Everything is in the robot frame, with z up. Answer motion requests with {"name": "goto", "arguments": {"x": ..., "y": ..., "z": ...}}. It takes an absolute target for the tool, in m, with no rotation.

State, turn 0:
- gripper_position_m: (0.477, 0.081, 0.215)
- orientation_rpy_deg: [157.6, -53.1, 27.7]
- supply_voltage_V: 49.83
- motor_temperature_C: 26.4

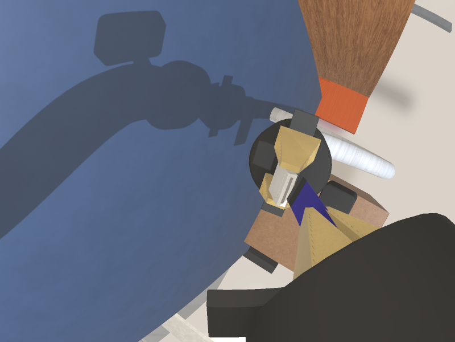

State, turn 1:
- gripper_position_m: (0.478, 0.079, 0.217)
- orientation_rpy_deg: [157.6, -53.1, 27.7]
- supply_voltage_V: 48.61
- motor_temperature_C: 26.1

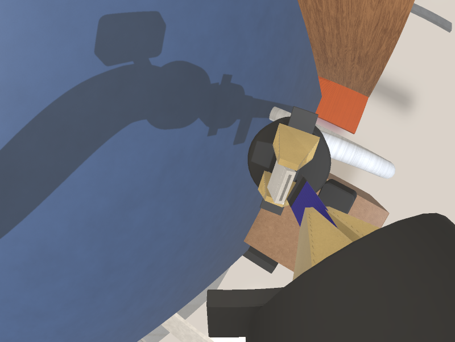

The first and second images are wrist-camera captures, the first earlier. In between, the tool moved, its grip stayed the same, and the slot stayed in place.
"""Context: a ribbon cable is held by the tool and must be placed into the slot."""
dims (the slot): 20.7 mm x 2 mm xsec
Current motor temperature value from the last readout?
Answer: 26.1 C
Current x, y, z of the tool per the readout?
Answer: (0.478, 0.079, 0.217)
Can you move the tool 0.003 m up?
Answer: {"name": "goto", "arguments": {"x": 0.478, "y": 0.079, "z": 0.220}}
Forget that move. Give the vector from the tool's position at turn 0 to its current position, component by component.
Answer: (0.001, -0.002, 0.002)
